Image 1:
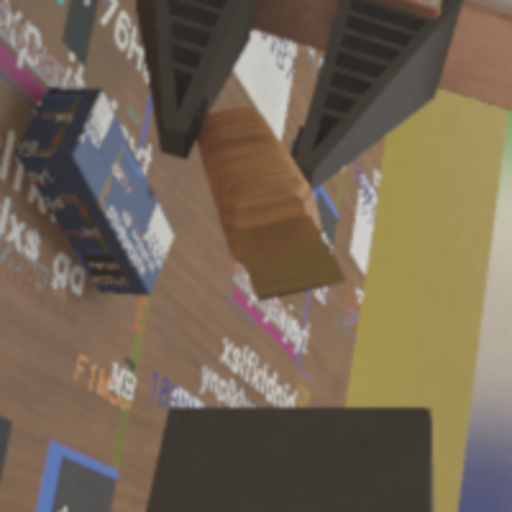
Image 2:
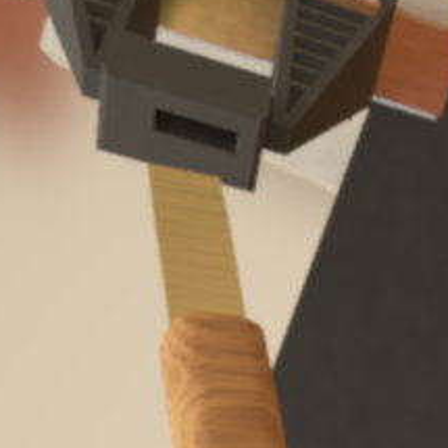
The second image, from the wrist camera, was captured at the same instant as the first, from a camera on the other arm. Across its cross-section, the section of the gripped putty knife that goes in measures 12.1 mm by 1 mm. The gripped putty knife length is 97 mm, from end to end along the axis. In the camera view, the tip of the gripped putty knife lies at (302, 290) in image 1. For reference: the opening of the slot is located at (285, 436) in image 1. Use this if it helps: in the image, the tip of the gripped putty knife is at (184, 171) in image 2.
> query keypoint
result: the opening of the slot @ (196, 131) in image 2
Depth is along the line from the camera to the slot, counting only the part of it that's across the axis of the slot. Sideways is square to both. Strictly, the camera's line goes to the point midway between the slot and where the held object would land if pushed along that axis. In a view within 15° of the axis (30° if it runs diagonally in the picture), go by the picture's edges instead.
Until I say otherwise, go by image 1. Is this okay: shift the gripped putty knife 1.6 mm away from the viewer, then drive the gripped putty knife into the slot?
Not yet. Tilt the gripped putty knife's rear end 10° to the right and 25° toward the viewer, pivoting on its tip. Twist it 5° anticlockwise, as seen from its rear end. Then make that move, and guide it straight in.

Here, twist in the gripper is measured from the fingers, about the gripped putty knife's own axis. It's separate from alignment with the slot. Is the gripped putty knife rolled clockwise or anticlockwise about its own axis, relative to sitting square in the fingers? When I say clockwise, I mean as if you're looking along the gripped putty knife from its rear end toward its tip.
clockwise
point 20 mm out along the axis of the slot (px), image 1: (300, 319)
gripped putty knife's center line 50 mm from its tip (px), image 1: (259, 197)
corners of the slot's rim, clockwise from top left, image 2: (156, 108), (239, 133), (235, 154), (153, 130)
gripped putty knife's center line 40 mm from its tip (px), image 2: (218, 382)
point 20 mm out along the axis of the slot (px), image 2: (185, 173)
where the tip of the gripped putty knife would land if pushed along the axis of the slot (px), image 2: (197, 122)
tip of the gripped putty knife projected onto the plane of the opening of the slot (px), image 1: (283, 426)

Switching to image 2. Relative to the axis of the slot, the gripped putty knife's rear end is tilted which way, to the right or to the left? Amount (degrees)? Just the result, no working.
right, 18°

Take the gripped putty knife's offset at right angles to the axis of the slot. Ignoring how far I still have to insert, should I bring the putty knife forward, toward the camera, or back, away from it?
I should bring it back.

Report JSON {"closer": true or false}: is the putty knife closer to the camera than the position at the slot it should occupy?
{"closer": true}
